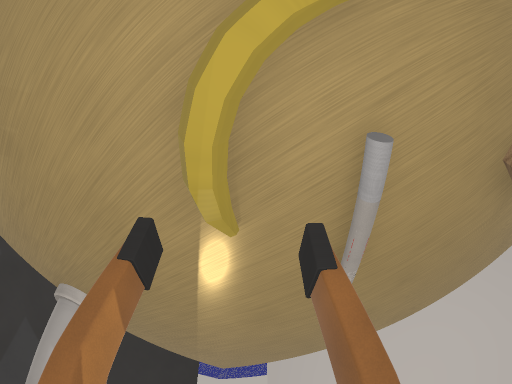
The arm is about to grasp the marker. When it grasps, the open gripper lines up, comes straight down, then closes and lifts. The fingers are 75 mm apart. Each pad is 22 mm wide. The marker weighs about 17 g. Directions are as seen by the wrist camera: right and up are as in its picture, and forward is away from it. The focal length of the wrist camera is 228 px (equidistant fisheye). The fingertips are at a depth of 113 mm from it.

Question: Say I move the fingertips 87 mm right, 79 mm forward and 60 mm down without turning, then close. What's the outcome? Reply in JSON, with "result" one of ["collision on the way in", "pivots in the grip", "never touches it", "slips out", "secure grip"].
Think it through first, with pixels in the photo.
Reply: Open fingertips: [295, 284] and [369, 278]
Their height above the table: 6 mm
Way in: clear.
The fingers overlap it by 10 mm from their tips.
Width at the pads: 15 mm
Once gripped, the pads press on it head-on.
Weight: about 17 g
Center of mass: [360, 228], 67 mm horizontally from the middle of where it's gripped
The pads can hold that.
Answer: {"result": "secure grip"}
